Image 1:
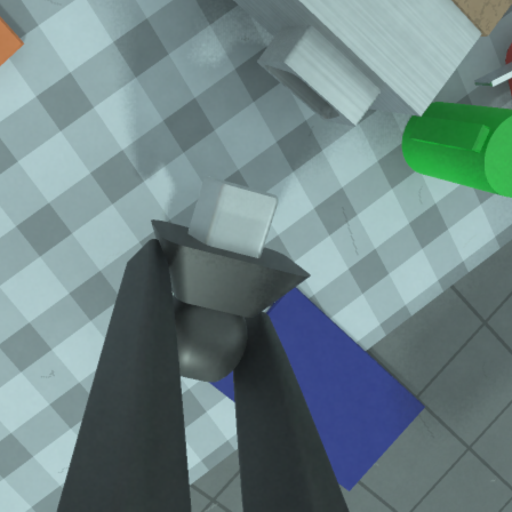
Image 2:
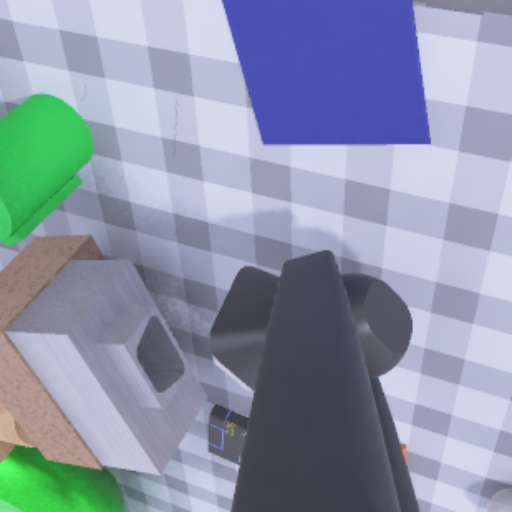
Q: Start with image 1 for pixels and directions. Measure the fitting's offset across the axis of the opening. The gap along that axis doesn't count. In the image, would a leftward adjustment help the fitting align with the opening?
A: Yes
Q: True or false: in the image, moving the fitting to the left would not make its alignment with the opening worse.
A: True
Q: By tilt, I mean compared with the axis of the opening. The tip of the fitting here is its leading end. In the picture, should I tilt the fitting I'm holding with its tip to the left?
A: No
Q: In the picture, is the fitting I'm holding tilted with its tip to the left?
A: Yes
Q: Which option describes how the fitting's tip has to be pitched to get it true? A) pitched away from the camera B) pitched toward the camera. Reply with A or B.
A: A
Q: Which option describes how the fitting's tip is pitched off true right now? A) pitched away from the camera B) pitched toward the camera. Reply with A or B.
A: B
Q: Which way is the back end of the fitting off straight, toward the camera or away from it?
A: Away from the camera, by 9°.
